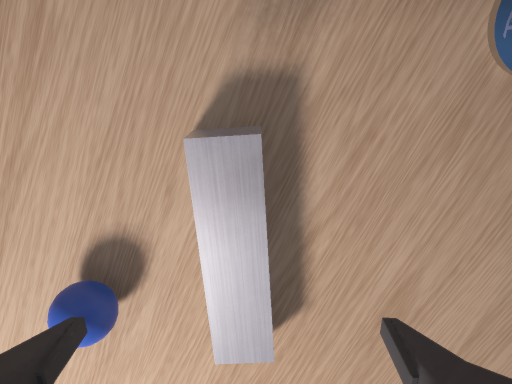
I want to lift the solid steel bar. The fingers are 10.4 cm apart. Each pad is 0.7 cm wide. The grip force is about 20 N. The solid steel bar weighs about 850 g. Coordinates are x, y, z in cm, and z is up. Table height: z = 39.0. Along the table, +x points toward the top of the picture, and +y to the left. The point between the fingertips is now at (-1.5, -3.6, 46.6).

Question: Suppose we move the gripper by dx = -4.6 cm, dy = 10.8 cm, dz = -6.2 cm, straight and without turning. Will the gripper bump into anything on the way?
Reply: No

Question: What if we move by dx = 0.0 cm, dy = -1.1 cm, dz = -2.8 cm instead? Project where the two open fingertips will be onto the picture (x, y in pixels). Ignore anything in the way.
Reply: (143, 278) and (384, 278)

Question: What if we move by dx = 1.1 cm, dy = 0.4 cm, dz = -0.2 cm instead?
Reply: (72, 294) and (371, 294)
